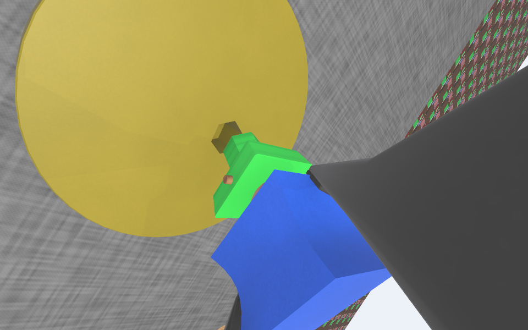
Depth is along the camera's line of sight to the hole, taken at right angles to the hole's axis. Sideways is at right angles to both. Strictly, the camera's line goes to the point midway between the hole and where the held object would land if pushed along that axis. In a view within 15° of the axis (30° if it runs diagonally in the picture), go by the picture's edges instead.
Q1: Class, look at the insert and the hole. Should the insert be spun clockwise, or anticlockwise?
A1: clockwise
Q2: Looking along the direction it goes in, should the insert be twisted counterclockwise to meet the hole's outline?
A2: No.
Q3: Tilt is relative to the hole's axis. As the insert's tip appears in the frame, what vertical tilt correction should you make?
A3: Tip tilted down
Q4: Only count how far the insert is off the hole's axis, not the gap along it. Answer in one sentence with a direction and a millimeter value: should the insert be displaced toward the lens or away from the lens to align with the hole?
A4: It should be displaced 2 mm away from the lens.
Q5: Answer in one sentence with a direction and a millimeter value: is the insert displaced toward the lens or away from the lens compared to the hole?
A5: It is displaced 2 mm toward the lens.
